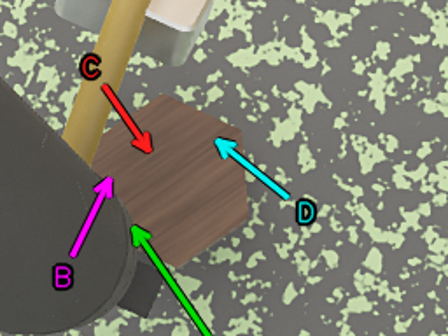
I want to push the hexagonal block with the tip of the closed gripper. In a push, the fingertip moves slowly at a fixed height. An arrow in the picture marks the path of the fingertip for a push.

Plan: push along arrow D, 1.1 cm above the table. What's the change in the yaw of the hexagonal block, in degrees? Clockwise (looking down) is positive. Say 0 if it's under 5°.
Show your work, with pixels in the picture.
The push goes from (286, 196) to (218, 141).
In the picture, it goes mostly left.
The center of mass is at (170, 183).
The push's line passes above the center of mass.
Pushing left, above the center of mass, turns it counterclockwise.
Answer: -26
